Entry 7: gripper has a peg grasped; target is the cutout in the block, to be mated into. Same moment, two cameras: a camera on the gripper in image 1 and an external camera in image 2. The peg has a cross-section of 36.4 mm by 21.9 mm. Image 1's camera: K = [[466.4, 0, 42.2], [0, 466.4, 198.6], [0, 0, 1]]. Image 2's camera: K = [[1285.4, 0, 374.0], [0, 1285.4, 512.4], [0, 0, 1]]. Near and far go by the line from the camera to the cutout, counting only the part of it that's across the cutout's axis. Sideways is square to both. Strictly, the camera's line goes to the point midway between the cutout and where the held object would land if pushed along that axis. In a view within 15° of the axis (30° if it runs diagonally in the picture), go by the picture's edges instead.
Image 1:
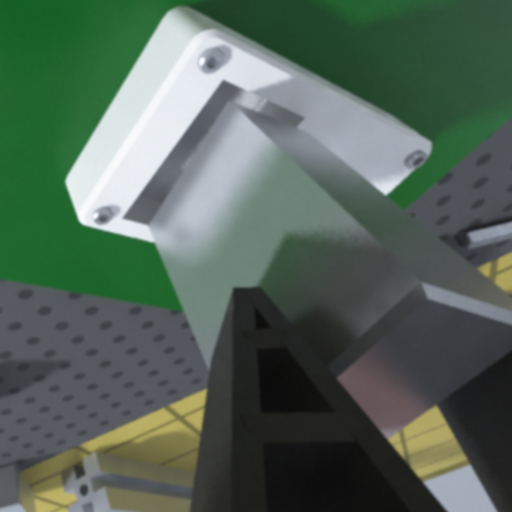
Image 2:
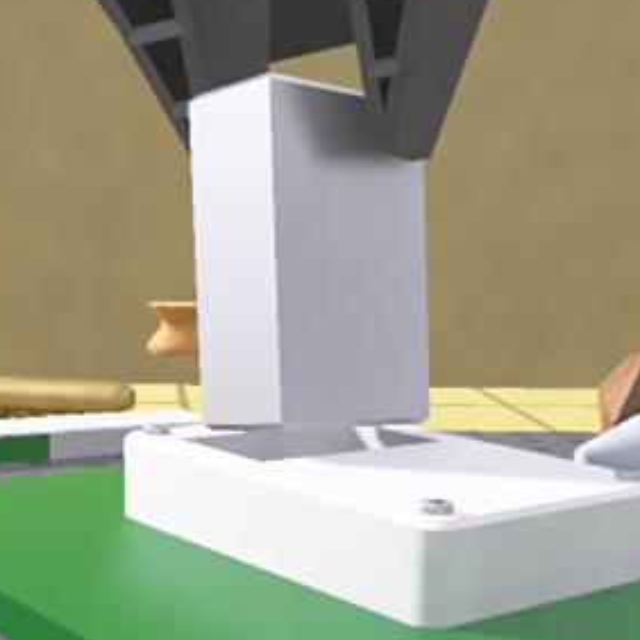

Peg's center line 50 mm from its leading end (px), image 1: [343, 343]
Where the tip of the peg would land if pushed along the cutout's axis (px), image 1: [216, 172]
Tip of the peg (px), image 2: [318, 427]

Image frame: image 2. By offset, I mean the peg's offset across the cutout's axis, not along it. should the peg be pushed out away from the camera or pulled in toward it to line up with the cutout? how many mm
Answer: pushed out away from the camera, 2 mm

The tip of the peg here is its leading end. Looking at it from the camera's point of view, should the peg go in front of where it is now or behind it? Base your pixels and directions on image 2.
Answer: behind
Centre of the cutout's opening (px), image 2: [310, 439]

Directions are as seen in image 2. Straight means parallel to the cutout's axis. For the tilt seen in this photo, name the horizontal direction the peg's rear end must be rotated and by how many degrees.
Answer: Right, 3°
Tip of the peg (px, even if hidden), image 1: [221, 178]
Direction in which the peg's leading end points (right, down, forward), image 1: [-0.07, -0.55, 0.83]

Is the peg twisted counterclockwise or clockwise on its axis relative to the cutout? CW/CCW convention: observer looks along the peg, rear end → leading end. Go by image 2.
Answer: Counterclockwise
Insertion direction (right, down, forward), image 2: [-0.03, 0.97, 0.23]
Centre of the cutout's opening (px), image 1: [209, 170]

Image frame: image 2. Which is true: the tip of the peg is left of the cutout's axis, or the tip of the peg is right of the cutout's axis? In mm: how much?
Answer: Right, 2 mm

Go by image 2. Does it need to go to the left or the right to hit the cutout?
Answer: left
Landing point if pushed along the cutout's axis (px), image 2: [318, 441]

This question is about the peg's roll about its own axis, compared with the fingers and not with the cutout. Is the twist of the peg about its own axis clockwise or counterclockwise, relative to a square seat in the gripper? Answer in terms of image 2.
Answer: Clockwise

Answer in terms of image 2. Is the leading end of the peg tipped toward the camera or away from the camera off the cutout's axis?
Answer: Toward

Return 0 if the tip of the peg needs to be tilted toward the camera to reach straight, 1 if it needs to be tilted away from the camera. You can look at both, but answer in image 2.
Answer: 1
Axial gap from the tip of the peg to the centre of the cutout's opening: 3 mm
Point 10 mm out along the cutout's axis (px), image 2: [311, 386]

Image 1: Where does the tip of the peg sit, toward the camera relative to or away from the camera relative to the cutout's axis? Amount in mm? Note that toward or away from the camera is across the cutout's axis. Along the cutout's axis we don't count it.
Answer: Away, 2 mm

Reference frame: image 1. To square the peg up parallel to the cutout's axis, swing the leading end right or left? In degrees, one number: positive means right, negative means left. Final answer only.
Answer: -1

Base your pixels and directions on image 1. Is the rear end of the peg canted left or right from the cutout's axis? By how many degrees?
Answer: Left, 1°
